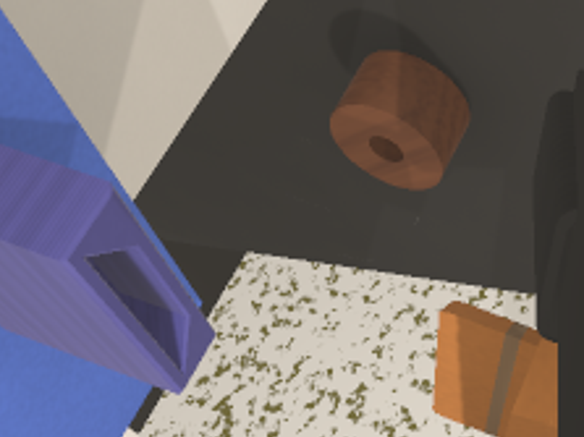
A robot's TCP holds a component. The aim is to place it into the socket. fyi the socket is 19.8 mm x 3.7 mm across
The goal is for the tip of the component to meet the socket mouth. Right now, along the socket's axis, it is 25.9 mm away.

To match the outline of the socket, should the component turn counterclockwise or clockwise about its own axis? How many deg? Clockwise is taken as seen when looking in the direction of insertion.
counterclockwise, 3°
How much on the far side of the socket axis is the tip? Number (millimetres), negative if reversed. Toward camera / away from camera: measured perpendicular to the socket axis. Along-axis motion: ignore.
-5.4
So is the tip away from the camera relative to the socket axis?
no
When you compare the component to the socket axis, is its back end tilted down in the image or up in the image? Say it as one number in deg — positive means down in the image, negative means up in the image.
+1
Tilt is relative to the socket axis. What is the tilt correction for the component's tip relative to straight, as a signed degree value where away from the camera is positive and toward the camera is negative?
+7°
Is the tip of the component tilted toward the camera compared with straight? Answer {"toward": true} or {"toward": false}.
{"toward": true}
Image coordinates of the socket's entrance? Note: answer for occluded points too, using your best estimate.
x=153, y=303
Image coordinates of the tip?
x=442, y=350
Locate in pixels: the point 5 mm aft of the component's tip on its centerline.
x=506, y=375
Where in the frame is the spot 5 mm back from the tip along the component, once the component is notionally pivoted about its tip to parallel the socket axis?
x=505, y=373
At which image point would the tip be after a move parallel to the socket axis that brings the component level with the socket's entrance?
x=134, y=242
